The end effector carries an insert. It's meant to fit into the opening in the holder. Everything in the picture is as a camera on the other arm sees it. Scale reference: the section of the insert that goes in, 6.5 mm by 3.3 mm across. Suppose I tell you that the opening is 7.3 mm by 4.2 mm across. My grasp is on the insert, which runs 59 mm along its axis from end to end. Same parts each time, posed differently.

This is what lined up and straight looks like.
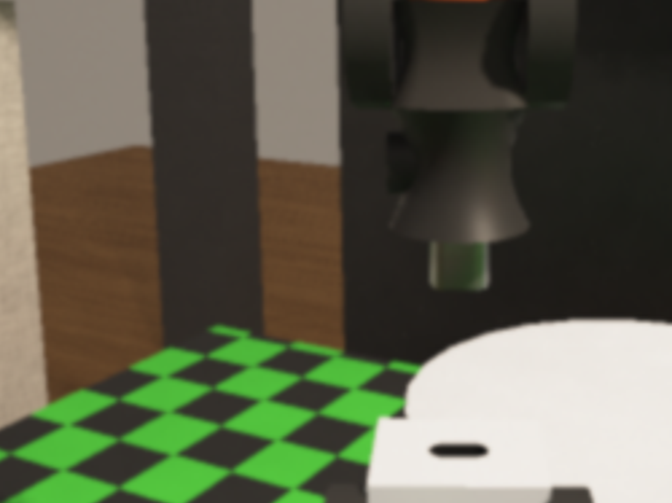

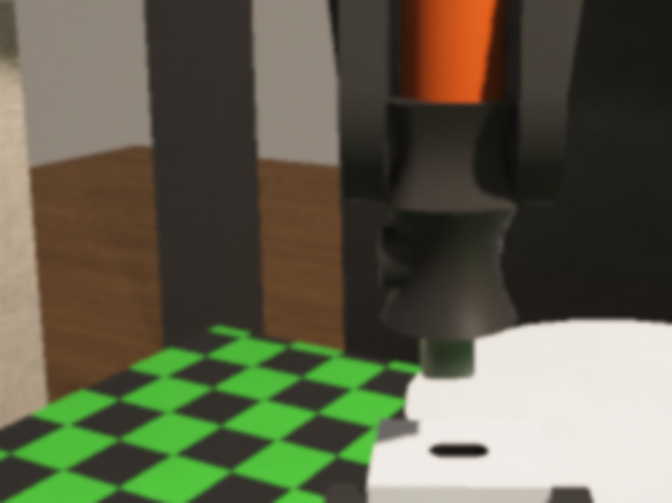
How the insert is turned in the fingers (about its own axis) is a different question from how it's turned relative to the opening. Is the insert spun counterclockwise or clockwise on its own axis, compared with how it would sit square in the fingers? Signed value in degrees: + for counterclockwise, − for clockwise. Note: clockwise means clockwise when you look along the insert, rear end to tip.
+7
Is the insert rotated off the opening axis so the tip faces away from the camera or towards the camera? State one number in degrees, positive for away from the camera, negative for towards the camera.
0
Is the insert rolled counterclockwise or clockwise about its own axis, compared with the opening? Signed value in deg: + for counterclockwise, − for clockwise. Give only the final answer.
+7
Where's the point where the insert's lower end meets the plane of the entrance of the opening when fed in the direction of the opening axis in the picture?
(448, 450)
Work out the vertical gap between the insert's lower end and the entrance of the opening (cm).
0.95 cm

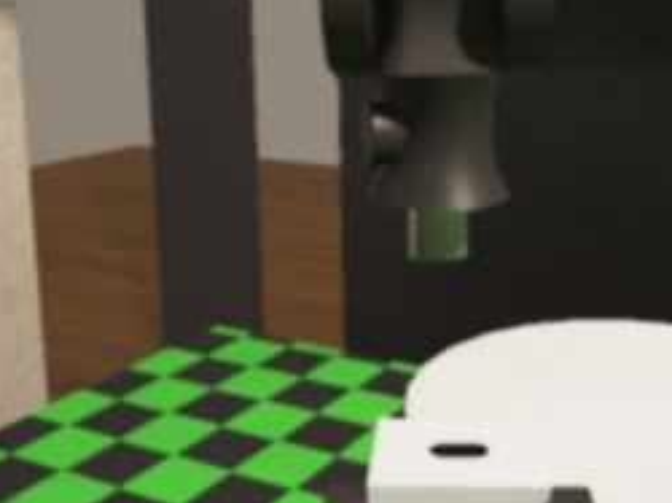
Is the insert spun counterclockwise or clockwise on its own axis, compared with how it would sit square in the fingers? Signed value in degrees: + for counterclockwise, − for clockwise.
+17
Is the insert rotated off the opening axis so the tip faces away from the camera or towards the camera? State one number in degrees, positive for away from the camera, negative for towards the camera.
0
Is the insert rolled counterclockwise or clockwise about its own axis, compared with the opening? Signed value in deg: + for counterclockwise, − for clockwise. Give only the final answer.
+17
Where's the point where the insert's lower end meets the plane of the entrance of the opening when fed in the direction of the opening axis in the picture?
(439, 454)
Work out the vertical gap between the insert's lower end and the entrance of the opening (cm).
2.40 cm

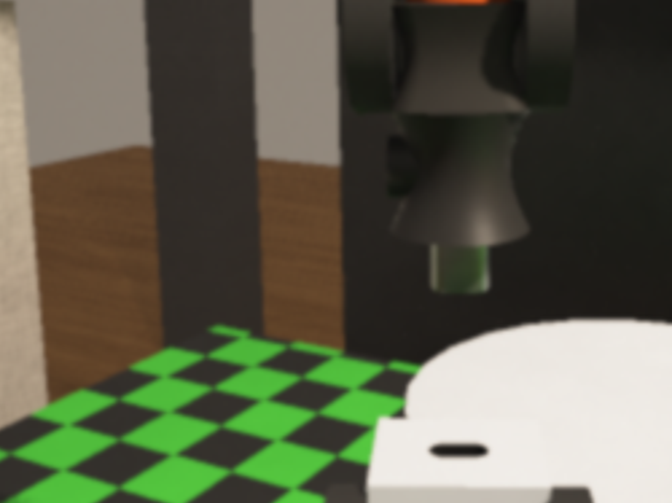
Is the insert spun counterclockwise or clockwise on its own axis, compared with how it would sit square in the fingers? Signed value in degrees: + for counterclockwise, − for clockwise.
0
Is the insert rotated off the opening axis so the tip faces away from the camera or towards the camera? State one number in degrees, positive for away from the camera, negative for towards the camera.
0
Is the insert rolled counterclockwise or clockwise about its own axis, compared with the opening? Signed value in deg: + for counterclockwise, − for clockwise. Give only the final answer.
0
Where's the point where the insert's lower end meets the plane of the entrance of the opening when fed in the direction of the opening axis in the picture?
(459, 449)
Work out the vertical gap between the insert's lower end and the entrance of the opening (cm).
1.98 cm

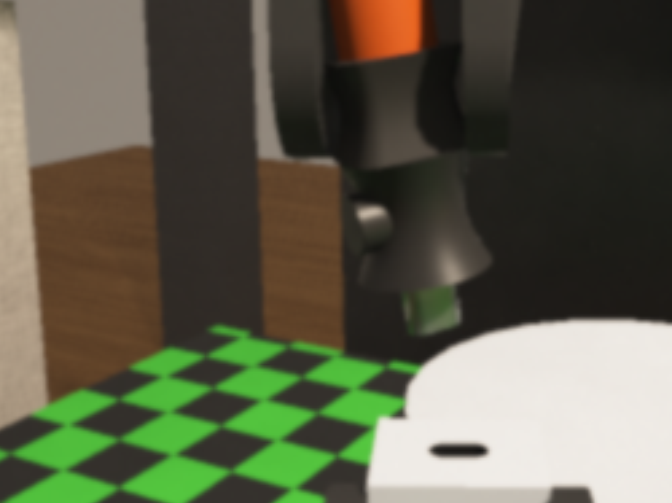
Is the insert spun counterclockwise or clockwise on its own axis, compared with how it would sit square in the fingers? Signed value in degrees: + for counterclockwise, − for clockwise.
+27
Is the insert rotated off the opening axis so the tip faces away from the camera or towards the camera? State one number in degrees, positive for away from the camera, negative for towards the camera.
0
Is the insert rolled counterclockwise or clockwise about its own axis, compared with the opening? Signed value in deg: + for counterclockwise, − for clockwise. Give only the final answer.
+27
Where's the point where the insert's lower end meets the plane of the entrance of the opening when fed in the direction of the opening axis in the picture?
(435, 442)
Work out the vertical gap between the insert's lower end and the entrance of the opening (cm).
1.45 cm

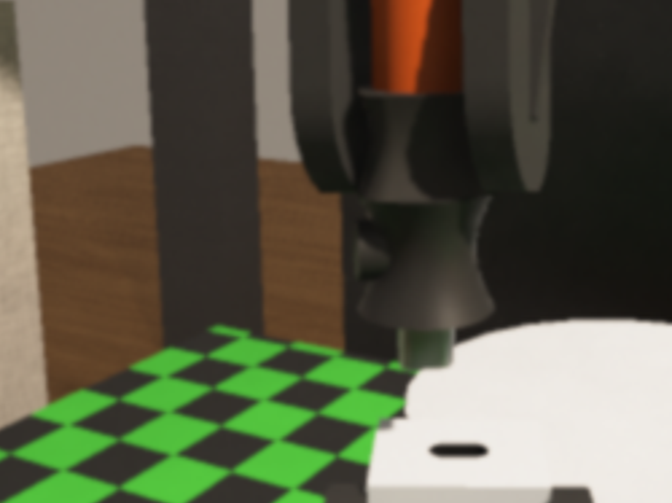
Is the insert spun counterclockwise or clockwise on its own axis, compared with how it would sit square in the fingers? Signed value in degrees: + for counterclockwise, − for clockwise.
+25
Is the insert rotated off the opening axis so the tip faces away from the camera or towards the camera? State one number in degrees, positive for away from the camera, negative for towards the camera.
0
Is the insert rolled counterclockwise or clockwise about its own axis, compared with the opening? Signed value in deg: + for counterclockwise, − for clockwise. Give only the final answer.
+11
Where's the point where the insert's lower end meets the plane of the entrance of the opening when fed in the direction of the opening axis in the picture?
(426, 447)
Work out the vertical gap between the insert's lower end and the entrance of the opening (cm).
1.03 cm

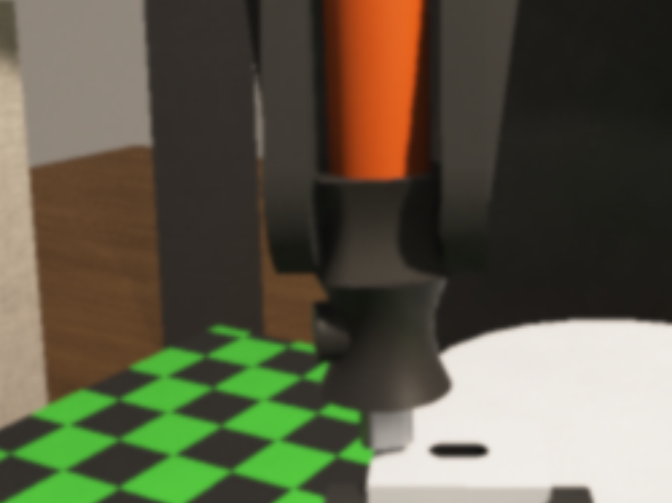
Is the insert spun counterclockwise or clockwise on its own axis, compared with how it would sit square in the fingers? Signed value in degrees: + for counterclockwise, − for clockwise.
+14
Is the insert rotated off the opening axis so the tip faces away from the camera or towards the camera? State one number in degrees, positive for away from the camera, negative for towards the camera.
-1
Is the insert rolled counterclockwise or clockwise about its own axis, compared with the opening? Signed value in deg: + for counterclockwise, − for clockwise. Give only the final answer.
+14
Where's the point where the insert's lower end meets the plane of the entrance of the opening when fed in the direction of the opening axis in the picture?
(387, 451)
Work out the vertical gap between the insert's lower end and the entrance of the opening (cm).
0.11 cm

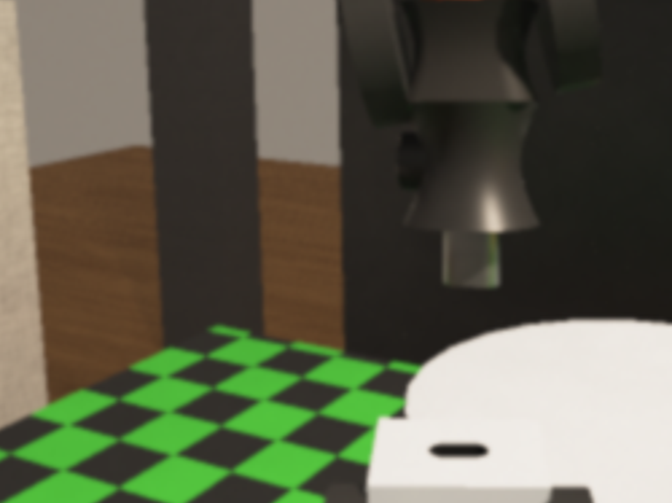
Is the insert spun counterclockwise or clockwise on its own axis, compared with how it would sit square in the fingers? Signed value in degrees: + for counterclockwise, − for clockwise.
-11
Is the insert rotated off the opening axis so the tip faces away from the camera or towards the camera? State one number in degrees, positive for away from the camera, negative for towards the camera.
-8
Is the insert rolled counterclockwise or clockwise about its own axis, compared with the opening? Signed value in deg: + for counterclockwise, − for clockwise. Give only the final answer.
-12
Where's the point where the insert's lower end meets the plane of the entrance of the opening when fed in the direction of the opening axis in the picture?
(470, 443)
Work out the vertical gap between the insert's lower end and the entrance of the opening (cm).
1.97 cm
